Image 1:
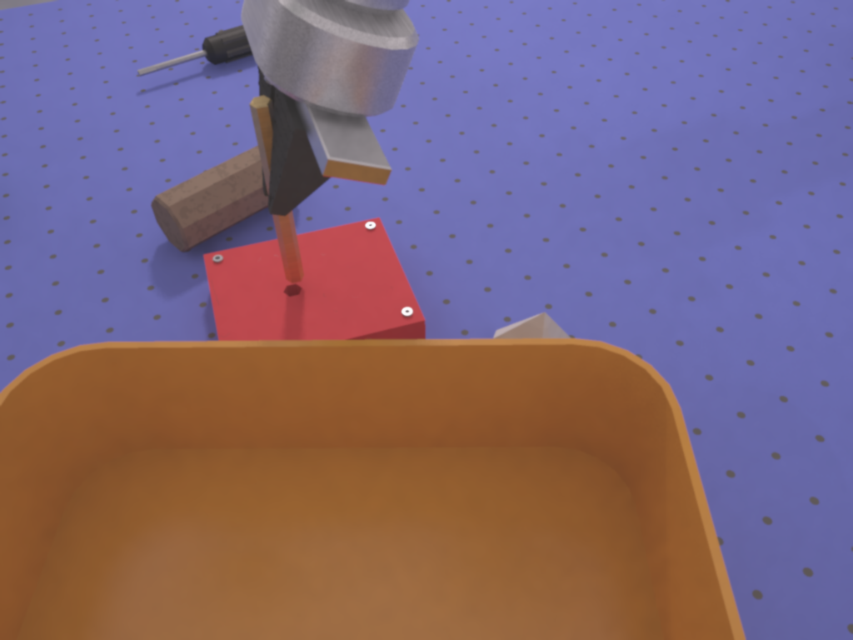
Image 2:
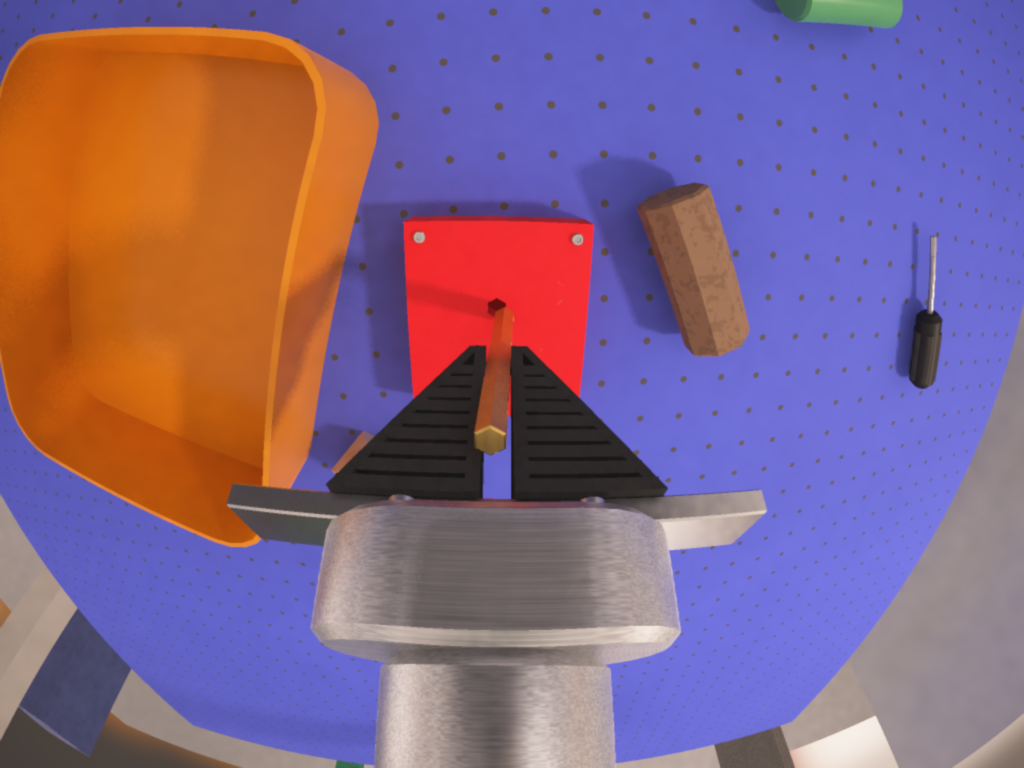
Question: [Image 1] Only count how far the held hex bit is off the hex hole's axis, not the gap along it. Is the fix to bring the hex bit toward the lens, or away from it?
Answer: Toward the lens, 3 mm.
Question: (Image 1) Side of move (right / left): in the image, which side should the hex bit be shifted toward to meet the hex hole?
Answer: Left
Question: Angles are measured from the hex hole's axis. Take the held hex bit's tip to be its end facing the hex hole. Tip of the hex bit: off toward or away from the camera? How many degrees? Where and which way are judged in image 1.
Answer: Away, 2°
